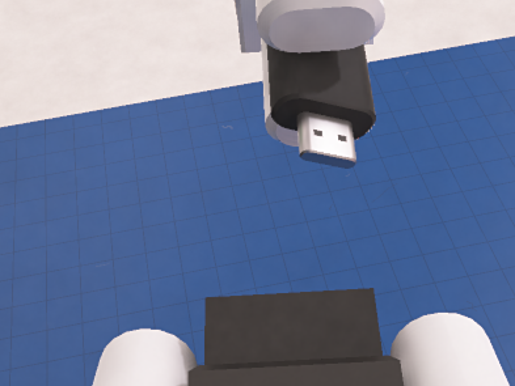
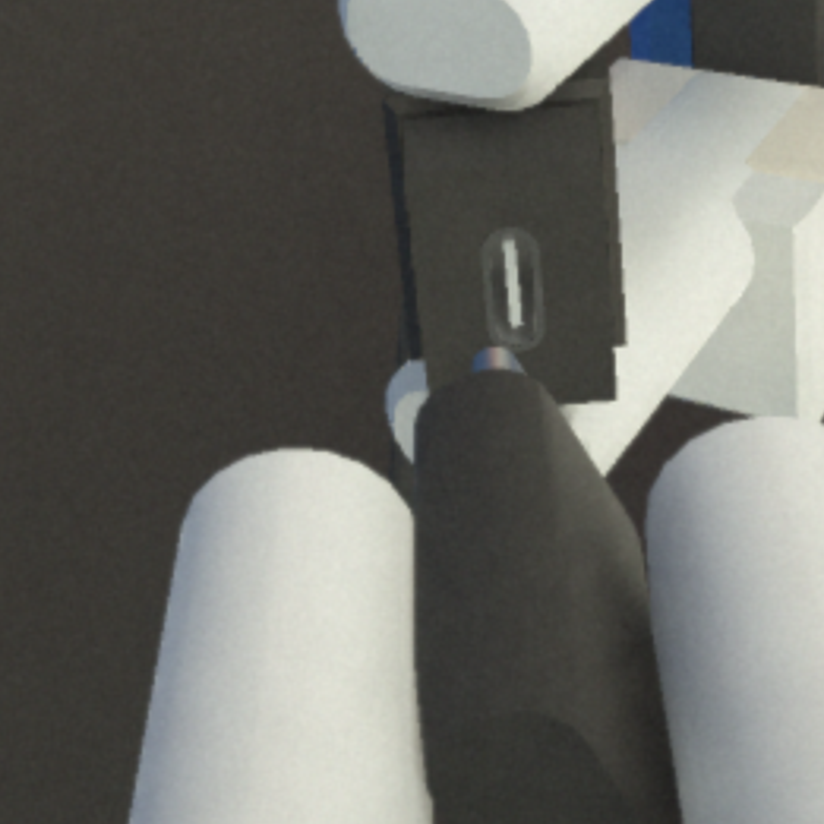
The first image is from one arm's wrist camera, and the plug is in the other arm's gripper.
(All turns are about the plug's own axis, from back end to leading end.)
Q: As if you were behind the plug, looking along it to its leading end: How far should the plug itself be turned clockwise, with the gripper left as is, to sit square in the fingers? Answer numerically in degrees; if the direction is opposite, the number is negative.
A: 24.4

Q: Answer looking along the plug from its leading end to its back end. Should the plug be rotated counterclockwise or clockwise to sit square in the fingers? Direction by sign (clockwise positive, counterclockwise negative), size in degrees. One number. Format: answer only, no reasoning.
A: -24.4

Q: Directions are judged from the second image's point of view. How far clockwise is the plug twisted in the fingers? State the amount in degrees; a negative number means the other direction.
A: -24.4
